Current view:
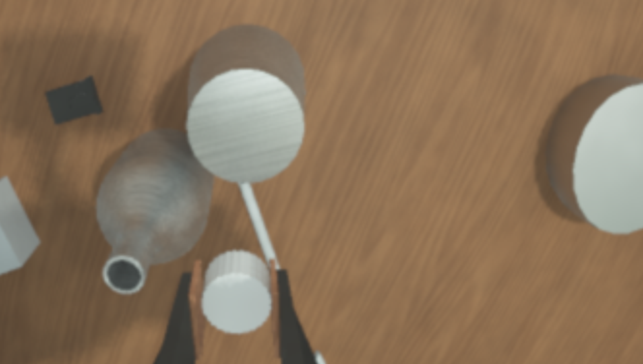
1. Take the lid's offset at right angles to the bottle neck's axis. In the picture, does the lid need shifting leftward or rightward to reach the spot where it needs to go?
It needs shifting leftward.
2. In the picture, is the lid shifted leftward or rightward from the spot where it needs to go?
It's shifted rightward.
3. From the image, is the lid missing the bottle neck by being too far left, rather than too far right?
No
